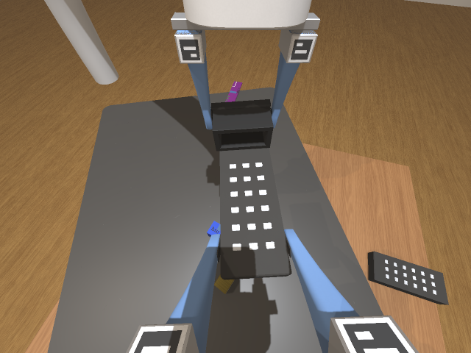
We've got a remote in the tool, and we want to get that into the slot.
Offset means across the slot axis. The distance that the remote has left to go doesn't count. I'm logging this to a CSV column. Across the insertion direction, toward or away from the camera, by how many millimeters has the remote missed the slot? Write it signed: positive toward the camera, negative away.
6
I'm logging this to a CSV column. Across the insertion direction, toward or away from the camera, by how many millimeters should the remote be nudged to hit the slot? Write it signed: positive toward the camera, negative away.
-6
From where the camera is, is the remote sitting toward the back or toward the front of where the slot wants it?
front
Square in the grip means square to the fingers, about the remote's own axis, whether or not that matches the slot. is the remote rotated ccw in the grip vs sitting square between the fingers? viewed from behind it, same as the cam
no
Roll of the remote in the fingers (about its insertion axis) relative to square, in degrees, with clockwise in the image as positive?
3°
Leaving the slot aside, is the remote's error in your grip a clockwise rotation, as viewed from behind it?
Yes
